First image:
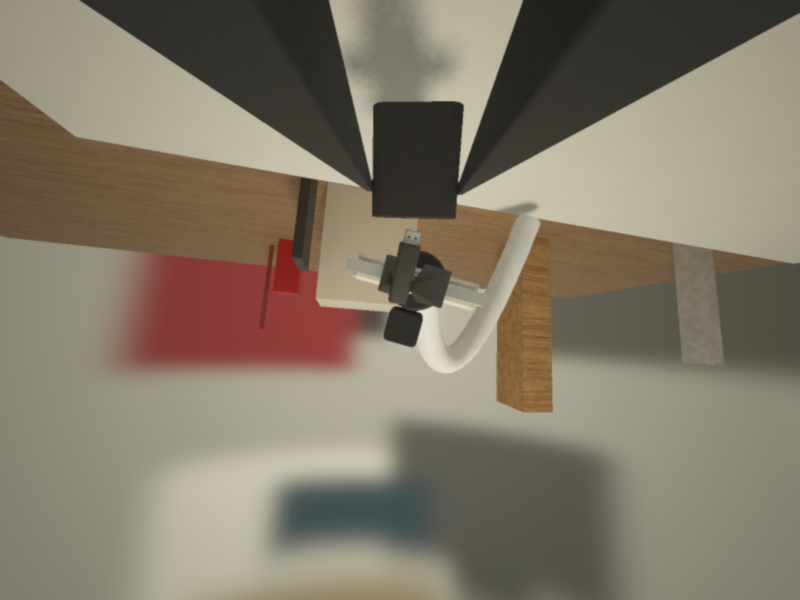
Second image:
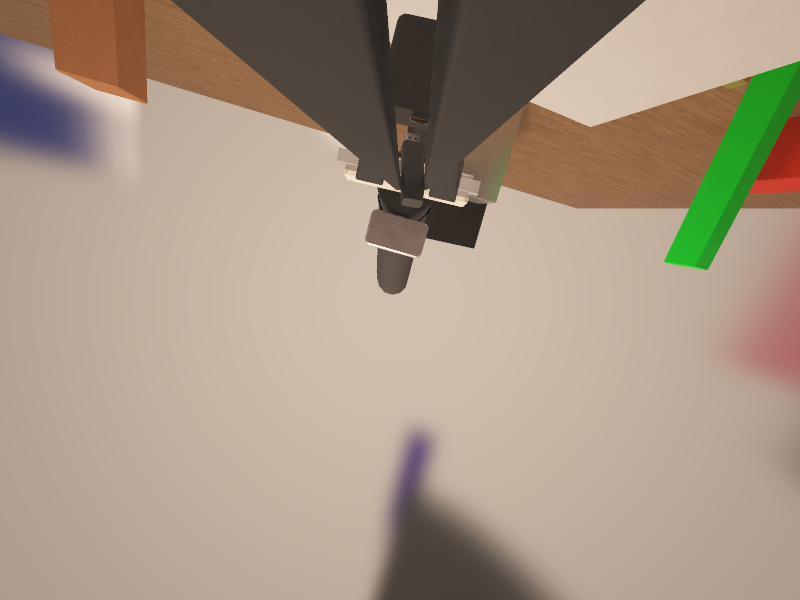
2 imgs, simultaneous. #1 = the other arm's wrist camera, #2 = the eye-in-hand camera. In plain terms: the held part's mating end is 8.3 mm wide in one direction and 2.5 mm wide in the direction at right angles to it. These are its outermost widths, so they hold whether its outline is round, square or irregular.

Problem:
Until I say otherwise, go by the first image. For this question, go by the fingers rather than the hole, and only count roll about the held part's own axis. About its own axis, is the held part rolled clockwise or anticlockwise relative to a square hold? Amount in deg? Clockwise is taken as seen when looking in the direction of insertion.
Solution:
Clockwise, 18 degrees
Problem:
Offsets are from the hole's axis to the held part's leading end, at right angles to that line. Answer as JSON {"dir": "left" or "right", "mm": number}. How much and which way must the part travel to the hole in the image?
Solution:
{"dir": "left", "mm": 1.9}
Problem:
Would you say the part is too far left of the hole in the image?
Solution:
No
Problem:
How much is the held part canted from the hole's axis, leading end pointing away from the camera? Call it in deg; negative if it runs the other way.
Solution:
-10
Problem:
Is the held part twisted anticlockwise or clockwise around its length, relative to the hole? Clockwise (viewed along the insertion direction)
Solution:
Clockwise
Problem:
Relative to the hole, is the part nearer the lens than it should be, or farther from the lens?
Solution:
Nearer
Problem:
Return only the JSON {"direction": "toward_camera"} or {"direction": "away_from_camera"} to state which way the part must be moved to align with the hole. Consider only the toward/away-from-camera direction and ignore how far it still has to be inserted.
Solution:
{"direction": "away_from_camera"}
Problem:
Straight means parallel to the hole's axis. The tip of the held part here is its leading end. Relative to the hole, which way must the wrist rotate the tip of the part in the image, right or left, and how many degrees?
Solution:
Left, 11 degrees
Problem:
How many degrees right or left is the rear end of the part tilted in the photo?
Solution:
11° left.
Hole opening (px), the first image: [410, 217]
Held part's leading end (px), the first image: [413, 230]
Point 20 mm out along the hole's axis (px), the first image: [408, 256]
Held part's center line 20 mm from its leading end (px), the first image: [404, 267]
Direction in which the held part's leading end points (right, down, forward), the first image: [0.22, -0.90, -0.38]
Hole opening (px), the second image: [419, 120]
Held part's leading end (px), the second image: [412, 135]
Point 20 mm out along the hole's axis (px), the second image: [410, 156]
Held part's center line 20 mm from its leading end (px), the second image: [412, 167]
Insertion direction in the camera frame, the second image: [0.22, -0.97, 0.09]
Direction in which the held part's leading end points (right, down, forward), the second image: [0.01, -0.97, 0.25]
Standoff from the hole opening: 6.6 mm
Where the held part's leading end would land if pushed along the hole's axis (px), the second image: [414, 123]
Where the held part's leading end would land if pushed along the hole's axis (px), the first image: [414, 217]
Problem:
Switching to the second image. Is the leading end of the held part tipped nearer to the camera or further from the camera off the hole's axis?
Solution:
Further
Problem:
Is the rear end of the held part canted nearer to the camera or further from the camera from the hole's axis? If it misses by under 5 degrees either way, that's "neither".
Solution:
Nearer
